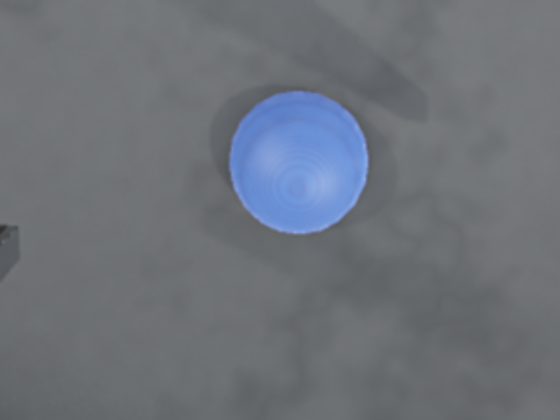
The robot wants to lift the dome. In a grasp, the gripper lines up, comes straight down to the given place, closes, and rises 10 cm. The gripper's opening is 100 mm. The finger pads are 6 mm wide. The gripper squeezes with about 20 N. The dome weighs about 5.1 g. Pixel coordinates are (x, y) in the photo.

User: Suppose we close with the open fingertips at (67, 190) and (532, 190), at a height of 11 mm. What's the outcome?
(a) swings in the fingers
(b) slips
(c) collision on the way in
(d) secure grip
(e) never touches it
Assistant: b
